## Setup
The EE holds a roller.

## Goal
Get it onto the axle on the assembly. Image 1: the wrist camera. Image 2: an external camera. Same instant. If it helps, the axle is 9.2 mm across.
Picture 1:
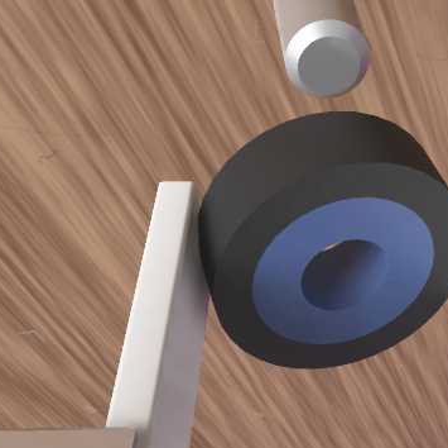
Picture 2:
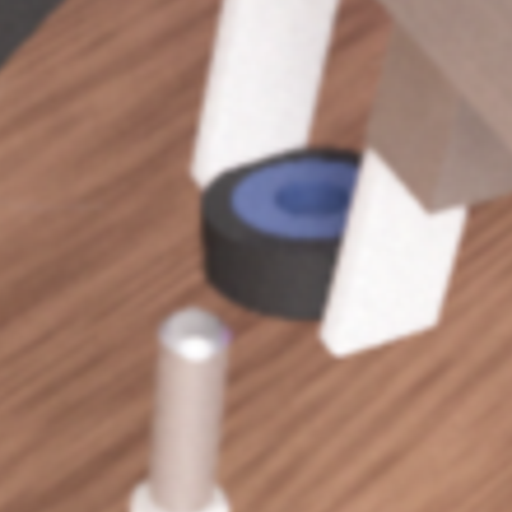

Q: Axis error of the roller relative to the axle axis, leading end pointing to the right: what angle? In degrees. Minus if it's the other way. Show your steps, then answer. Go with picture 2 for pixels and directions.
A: Leading end at [312, 268]
10 mm back along its center line: [312, 200]
If it were straight, that would be at [319, 206]
The difference has a component of 7.5 px to the left
At about 7.83 px/mm, that's 7.5 / 7.83 = 1.0 mm
Its tail end leans asin(1.0 / 10) = 6° that way, so its leading end points to the right
Final answer: 6

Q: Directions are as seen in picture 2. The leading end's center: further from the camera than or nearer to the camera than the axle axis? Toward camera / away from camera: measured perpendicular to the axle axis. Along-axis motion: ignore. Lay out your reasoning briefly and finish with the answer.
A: Picture 2: leading end at [312, 268], axle at [195, 326]
Picture 1: leading end at [318, 218], axle at [329, 66]
Let g be the gap along the axis, d the offset away from picture 2's camera, and s the offset to the right in picture 2
s ≈ 14.3 mm
In picture 2 it looks 8.7 mm out along the axis: 0.79 g + 0.62 d - 0.01 s = 8.7
In picture 1 it looks -5.6 mm across the axis (right is positive): 0.67 d - 0.74 s = -5.6
Solving: g = 5.4 mm, d = 7.4 mm
Final answer: further

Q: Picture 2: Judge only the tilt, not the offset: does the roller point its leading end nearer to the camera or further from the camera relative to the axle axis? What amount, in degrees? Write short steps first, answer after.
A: If it were straight, the roller would be seen about 53° from end-on
It's seen about 60° from end-on
Its tail end leans 60 - 53 = 7° further from the camera, so its leading end points nearer to the camera
Final answer: nearer, 7°

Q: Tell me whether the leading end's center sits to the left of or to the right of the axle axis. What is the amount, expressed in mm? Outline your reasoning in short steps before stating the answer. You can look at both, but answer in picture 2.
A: Leading end at [312, 268], axle at [195, 326]
Gap along the axis ≈ 5.5 mm
Pushed straight on, it lands at [308, 301]
Its miss has a component of 109.9 px to the right
Scale that way ≈ 7.68 px/mm
Offset = 109.9 / 7.68 = 14.3 mm
Final answer: right, 14.3 mm
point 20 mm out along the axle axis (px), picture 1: [358, 178]
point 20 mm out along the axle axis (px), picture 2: [206, 201]
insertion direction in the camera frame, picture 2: [-0.04, 0.75, 0.66]
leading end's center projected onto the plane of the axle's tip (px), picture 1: [313, 190]

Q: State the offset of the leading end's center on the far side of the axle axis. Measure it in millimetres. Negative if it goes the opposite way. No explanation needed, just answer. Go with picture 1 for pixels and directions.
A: 15.4

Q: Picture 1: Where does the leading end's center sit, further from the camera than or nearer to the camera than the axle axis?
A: further
